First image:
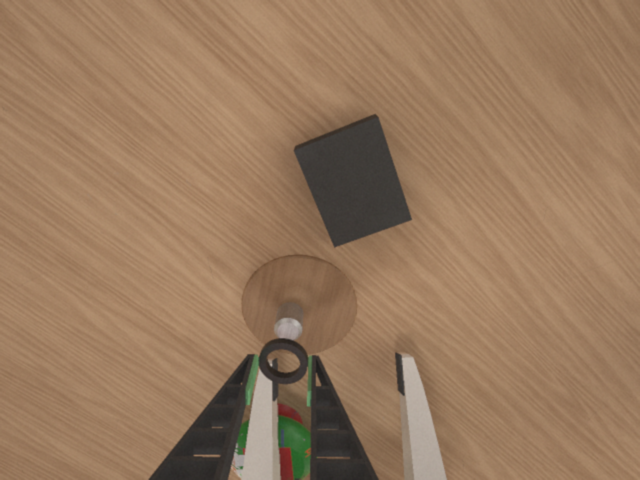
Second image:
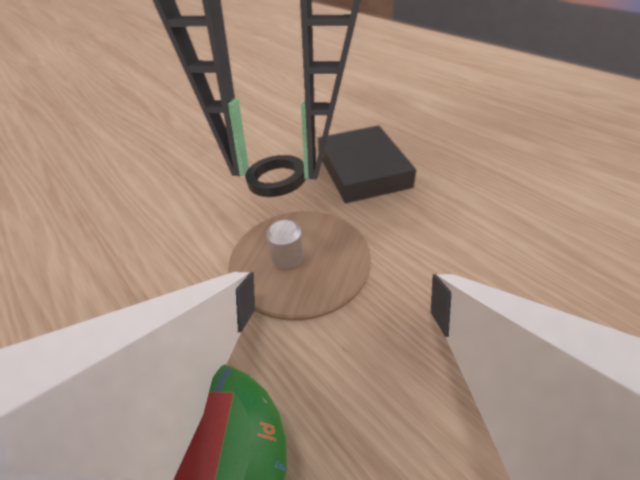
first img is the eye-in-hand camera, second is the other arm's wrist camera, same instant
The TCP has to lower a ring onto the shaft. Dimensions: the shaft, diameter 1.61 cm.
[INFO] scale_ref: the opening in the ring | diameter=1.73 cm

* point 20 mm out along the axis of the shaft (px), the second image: (277, 194)
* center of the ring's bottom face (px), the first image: (284, 358)
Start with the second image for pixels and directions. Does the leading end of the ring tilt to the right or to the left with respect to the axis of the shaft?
right
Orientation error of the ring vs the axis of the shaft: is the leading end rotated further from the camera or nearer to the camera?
nearer
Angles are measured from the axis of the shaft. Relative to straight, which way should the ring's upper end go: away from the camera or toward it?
Its upper end should go toward the camera.
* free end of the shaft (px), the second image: (283, 229)
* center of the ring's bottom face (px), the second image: (277, 179)
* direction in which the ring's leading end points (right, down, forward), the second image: [0.13, 0.73, 0.67]
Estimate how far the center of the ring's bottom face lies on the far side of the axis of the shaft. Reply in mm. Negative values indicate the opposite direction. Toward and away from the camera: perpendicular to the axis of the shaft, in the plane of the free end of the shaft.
+2.4
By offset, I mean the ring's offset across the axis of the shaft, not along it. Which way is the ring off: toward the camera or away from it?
Away from the camera, 2.4 mm.
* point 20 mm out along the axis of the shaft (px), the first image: (284, 355)
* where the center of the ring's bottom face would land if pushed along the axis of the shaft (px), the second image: (284, 225)
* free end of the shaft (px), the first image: (287, 331)
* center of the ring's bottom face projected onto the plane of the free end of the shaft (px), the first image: (288, 328)
